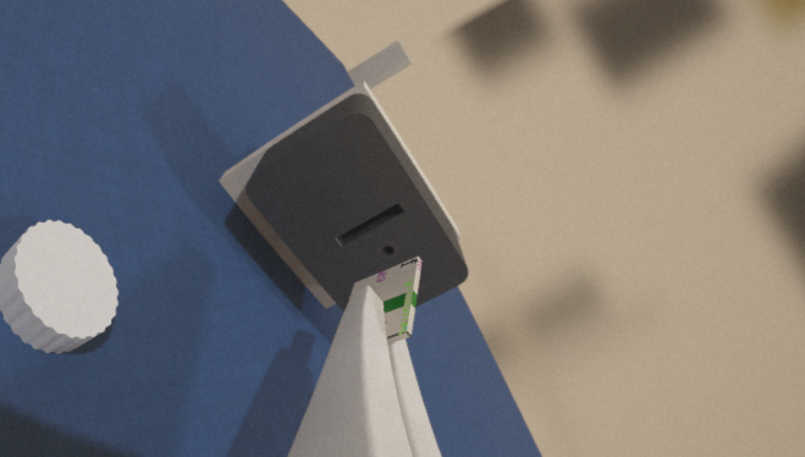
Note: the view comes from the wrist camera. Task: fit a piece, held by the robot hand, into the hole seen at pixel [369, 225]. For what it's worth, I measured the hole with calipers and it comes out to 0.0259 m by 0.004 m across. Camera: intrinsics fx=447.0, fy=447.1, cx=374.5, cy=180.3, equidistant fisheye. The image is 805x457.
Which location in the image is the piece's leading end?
(387, 272)

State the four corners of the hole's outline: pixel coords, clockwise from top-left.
(336, 238), (397, 203), (403, 212), (342, 246)

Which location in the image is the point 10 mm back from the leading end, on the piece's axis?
(382, 293)

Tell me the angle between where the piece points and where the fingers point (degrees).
11°

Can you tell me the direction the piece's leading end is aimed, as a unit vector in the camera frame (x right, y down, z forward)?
[0.17, -0.45, 0.88]

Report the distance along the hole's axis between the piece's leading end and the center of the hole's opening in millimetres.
23 mm

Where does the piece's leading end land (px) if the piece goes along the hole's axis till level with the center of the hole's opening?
(384, 234)

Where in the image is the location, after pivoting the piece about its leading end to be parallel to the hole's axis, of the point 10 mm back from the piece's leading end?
(388, 291)

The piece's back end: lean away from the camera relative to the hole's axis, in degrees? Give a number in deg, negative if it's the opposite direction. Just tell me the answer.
3

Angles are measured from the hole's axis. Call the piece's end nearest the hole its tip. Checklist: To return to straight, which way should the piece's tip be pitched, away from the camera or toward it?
The tip should be pitched 3° away from the camera.

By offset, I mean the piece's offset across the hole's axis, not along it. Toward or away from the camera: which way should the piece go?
Toward the camera

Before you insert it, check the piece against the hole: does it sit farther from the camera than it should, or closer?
Farther

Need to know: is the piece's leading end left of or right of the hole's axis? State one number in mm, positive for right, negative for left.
5

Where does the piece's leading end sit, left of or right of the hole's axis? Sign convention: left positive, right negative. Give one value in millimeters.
-5

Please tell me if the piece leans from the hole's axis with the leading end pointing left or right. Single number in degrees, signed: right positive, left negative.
11

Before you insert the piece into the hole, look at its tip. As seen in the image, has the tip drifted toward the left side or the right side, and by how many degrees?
The right side, 11 degrees

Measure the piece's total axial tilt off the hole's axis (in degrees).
11°
